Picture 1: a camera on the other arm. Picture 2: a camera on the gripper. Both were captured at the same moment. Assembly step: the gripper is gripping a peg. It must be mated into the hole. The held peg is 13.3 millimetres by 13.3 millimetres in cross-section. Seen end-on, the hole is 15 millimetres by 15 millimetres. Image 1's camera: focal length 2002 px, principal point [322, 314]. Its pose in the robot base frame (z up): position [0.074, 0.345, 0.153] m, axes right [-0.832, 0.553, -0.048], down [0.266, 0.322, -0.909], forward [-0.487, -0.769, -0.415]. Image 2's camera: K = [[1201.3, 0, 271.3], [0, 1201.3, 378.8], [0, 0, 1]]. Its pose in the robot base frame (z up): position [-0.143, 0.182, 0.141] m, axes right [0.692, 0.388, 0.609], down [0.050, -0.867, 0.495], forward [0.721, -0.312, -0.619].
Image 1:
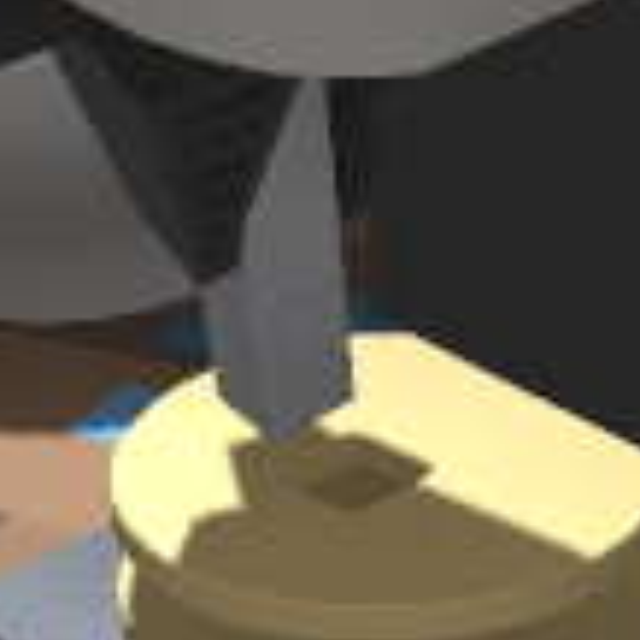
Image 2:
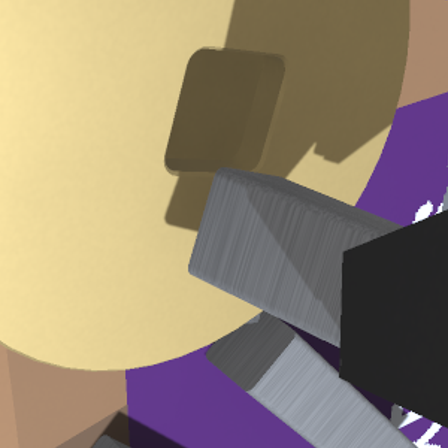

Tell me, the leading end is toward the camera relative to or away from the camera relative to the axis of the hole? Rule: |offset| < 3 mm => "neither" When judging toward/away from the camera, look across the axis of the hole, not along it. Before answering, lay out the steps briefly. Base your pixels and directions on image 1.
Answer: Image 1: leading end at [285, 395], hole at [352, 469]
Image 2: leading end at [237, 225], hole at [228, 115]
Let g be the gap along the axis, d the offset away from image 1's camera, and s the offset to the right in image 1
s ≈ -7.8 mm
In image 1 it looks 9.6 mm out along the axis: 0.88 g + 0.48 d + 0.01 s = 9.6
In image 2 it looks 10.6 mm across the axis (down is positive): 0.93 d - 0.36 s = 10.6
Solving: g = 6.4 mm, d = 8.4 mm
Answer: Away
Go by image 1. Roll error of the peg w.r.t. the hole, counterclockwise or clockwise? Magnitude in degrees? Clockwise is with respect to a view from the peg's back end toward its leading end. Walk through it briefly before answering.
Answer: Across its leading end, its midline runs from [241, 417] to [328, 374]
Matched to the hole, that would run from [246, 420] to [323, 371]
So it's rolled about 8° clockwise
Answer: 8° clockwise
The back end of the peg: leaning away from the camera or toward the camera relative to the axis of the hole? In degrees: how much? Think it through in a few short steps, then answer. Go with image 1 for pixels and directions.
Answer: Leading end at [285, 395]
20 mm back along its center line: [269, 261]
If it were straight, that would be at [276, 247]
The difference has a component of 10.8 px toward the camera
At about 3.23 px/mm, that's 10.8 / 3.23 = 3.3 mm
Its back end leans asin(3.3 / 20) = 9° that way, so its leading end points away from the camera
Answer: 9° toward
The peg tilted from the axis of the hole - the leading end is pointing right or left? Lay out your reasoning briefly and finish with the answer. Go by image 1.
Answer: Leading end at [285, 395]
20 mm back along its center line: [269, 261]
If it were straight, that would be at [276, 247]
The difference has a component of 7.5 px left
At about 8.27 px/mm, that's 7.5 / 8.27 = 0.9 mm
Its back end leans asin(0.9 / 20) = 3° that way, so its leading end points right
Answer: Right
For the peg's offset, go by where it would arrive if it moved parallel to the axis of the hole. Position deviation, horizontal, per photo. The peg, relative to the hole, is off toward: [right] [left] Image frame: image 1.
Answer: Left
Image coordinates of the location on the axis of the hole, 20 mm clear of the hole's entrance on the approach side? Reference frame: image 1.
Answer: [345, 321]
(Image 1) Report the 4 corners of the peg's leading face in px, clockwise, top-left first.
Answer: [212, 393], [298, 351], [359, 397], [271, 442]
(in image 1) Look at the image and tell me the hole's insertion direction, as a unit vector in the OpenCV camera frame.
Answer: [0.05, 0.91, 0.41]
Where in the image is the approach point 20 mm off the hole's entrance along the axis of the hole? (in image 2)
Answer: [335, 180]
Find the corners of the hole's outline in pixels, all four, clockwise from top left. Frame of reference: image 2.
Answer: [193, 48], [291, 59], [258, 174], [163, 172]
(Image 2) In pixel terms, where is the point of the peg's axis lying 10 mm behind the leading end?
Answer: [299, 252]
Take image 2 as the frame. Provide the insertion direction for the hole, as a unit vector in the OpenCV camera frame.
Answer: [-0.61, -0.49, 0.62]
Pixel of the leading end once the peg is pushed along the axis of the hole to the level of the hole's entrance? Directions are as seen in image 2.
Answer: [206, 203]
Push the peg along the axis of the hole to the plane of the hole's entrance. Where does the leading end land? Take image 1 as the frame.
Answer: [288, 441]
